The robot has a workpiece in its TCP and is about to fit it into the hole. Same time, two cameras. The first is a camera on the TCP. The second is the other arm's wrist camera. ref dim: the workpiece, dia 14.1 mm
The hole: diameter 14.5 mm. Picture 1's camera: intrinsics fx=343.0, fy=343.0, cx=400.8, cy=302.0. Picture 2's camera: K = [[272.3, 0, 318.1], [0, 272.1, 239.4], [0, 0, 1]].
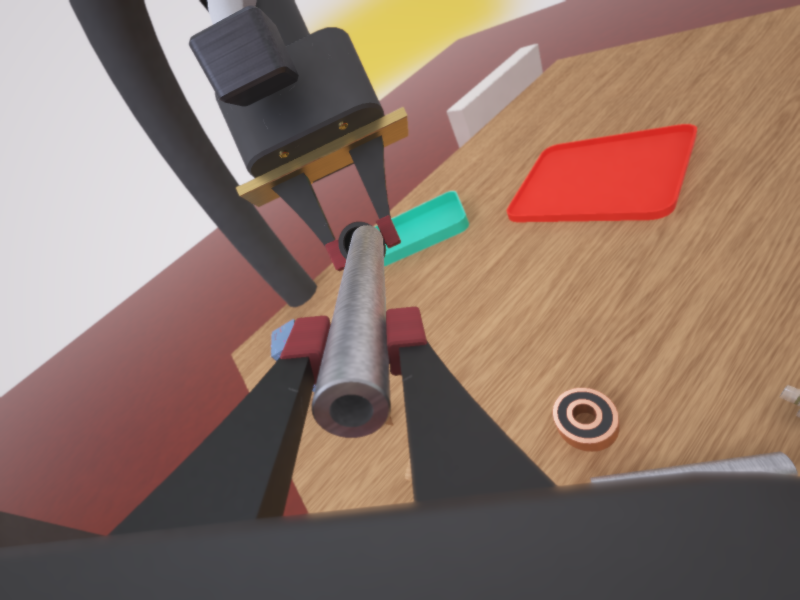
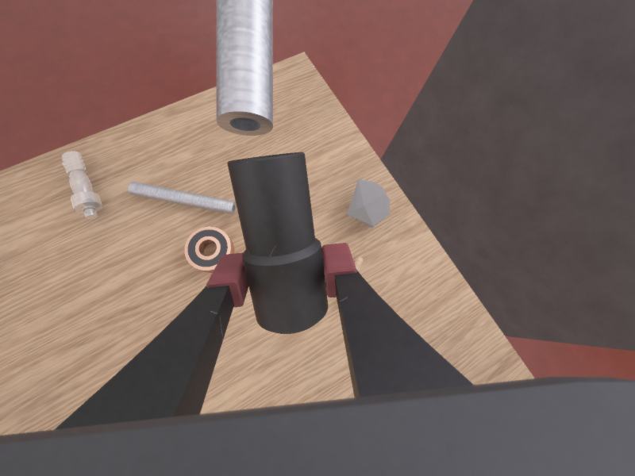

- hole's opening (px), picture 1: (359,242)
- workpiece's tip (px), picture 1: (367,240)
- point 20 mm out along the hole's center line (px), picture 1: (354,238)
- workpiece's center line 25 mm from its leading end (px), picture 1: (365,259)
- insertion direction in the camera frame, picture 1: [-0.02, -0.09, 1.00]
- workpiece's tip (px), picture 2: (245,124)
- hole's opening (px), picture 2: (266,156)
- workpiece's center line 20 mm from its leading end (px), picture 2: (245,48)
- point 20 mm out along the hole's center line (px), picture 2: (251,69)
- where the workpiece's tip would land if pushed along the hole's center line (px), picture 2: (251,158)
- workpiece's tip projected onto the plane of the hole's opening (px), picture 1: (368,242)
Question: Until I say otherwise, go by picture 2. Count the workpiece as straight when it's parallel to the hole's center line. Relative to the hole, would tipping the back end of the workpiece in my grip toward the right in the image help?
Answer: No
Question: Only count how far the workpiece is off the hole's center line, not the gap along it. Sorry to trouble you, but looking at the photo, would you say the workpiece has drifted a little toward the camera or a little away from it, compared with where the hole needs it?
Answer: away
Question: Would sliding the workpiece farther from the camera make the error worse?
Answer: Yes
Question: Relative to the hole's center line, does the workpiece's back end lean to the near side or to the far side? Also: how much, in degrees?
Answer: 19° to the far side
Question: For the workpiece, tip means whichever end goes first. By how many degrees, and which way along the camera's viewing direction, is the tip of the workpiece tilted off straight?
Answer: 19° toward the camera
